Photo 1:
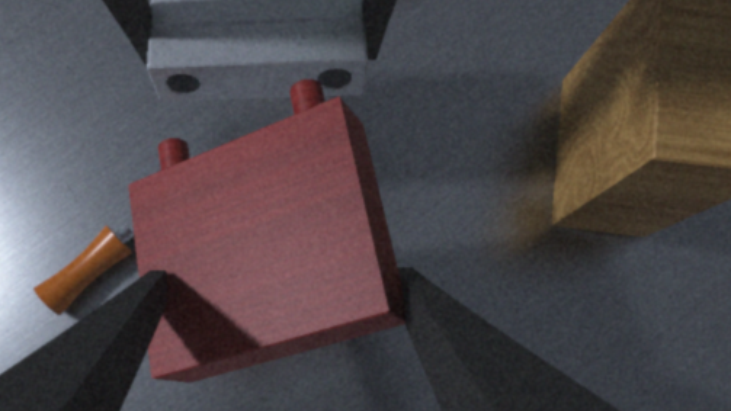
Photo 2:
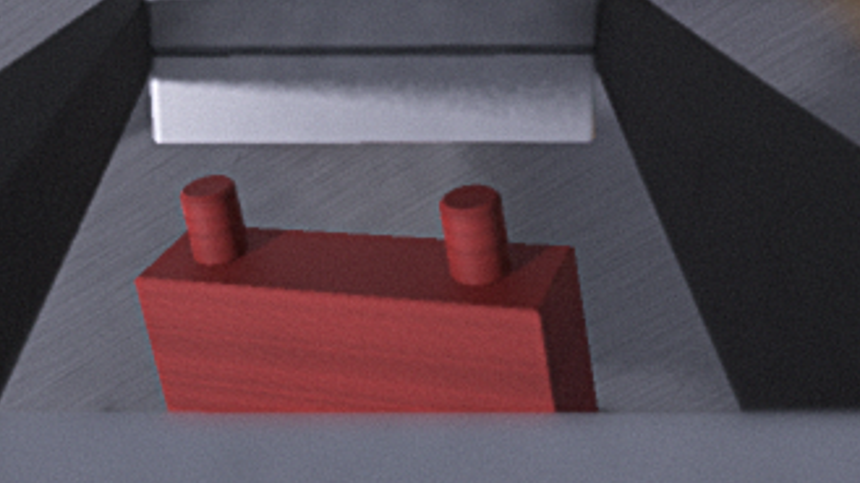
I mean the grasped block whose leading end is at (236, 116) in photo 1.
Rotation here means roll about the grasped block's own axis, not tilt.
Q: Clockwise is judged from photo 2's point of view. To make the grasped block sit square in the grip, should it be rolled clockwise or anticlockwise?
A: anticlockwise

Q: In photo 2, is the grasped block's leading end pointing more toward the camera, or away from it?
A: toward

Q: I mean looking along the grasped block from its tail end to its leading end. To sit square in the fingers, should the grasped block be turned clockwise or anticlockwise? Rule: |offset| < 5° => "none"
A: clockwise

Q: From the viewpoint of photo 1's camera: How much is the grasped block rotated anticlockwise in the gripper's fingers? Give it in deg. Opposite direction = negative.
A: 26

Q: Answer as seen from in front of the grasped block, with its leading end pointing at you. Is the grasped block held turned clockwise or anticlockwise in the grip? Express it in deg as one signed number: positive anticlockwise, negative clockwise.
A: -26
